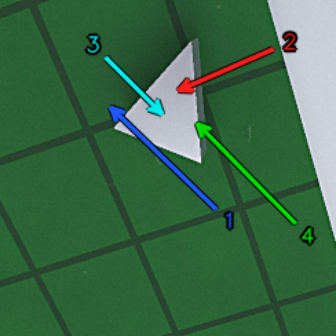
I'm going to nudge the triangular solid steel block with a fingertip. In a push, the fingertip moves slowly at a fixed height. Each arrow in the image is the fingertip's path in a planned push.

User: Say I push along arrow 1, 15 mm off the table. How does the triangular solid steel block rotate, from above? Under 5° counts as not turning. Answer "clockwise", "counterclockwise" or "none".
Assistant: clockwise
